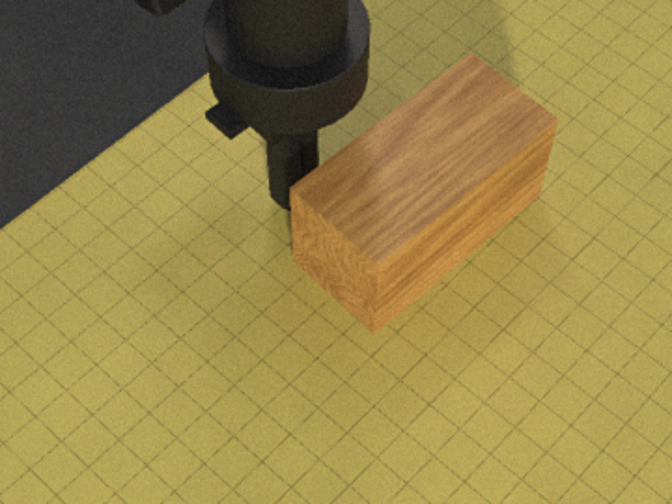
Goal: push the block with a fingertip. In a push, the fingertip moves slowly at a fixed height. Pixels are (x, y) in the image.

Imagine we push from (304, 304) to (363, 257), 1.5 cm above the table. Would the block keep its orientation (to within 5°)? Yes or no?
Yes
